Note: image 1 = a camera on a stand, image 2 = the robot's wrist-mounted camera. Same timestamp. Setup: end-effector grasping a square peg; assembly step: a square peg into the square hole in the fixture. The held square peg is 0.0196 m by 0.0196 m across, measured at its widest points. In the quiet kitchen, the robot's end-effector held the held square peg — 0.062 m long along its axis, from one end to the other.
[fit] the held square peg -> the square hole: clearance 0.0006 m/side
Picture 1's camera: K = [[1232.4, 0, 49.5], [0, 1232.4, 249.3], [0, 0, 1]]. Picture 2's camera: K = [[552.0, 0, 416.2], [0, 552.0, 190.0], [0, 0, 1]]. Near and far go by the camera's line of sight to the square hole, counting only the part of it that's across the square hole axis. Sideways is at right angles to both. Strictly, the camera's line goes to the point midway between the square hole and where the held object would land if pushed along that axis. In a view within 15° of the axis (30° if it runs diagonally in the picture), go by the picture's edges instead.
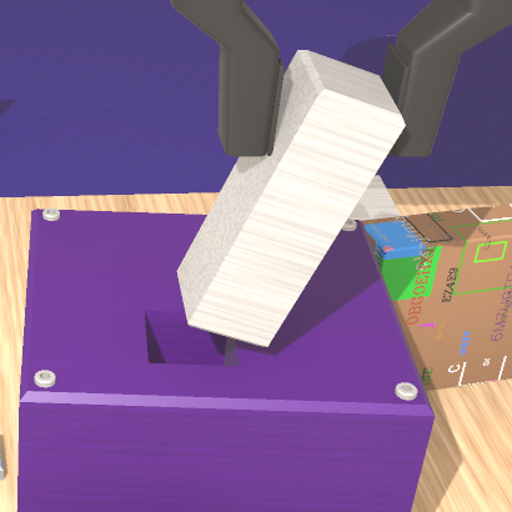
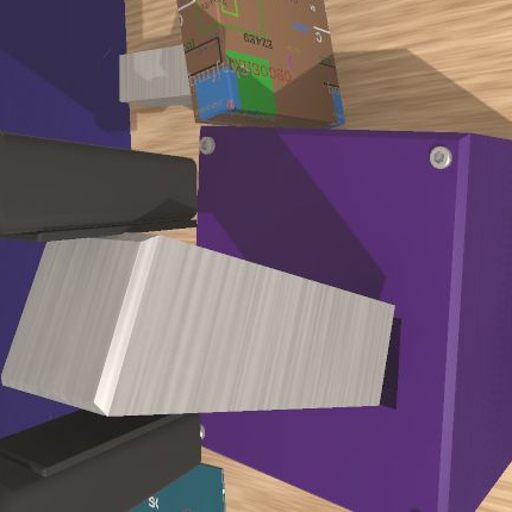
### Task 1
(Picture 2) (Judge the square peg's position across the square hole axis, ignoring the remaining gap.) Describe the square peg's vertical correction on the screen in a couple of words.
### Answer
Move it down
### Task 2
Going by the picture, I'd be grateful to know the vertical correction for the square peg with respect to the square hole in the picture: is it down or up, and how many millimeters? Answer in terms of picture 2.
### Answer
Down, 2.3 mm
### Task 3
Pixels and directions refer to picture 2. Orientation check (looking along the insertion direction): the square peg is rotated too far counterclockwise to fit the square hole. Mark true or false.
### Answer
True
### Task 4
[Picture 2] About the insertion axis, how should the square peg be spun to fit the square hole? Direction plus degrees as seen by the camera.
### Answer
CW 4°
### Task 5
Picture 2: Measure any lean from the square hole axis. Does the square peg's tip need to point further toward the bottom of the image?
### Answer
No
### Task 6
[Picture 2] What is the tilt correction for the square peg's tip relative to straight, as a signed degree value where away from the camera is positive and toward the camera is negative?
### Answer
-12°
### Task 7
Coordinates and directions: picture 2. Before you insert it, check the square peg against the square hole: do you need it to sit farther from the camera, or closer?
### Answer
Farther
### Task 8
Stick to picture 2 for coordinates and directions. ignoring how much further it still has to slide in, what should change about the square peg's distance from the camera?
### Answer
make it farther
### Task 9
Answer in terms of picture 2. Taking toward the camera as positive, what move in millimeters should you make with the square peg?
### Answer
-6.2 mm
